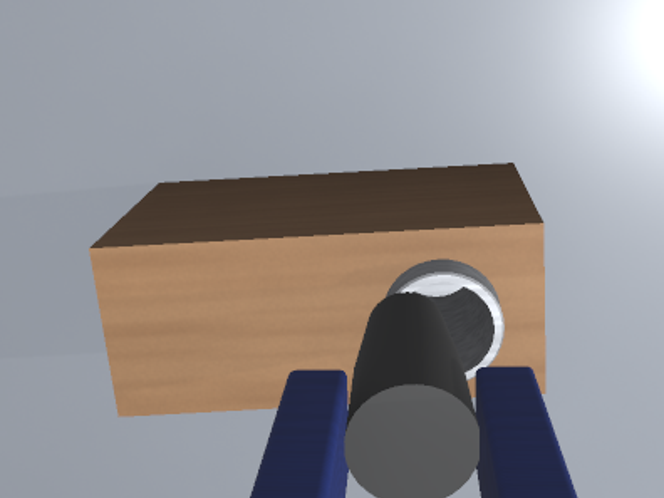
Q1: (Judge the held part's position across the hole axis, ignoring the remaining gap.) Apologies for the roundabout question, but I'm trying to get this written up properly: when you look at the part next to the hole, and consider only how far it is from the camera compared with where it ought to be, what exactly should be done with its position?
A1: Move it farther from the camera
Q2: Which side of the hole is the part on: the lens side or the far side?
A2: the lens side
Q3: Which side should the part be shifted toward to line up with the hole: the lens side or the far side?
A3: the far side
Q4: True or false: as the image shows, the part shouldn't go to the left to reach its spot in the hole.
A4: True
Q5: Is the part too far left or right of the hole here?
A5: left
